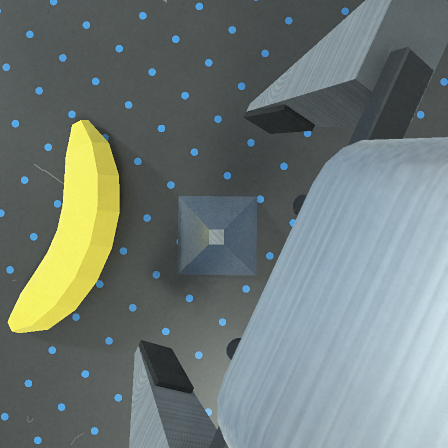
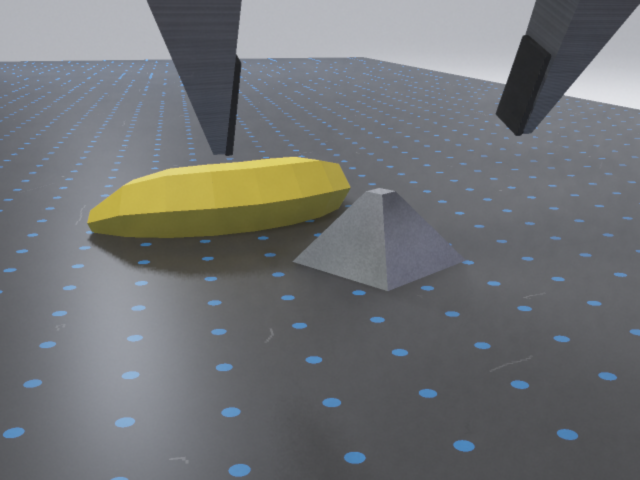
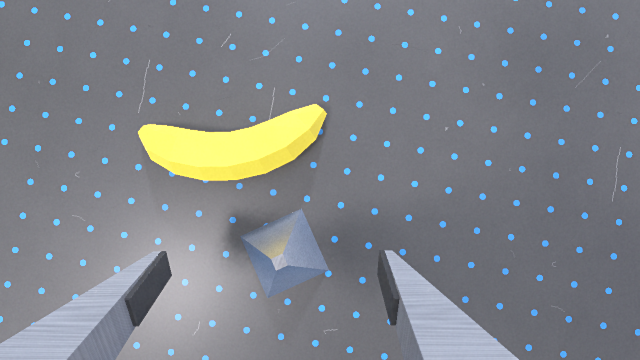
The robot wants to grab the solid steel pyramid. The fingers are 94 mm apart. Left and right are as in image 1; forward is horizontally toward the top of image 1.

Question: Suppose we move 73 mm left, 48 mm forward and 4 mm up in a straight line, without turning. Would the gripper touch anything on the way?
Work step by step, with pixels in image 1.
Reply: Path of the gripper's tip: (206, 234) to (17, 111)
Height above the table: 40 mm to 44 mm
Nothing is in the way.
Answer: No
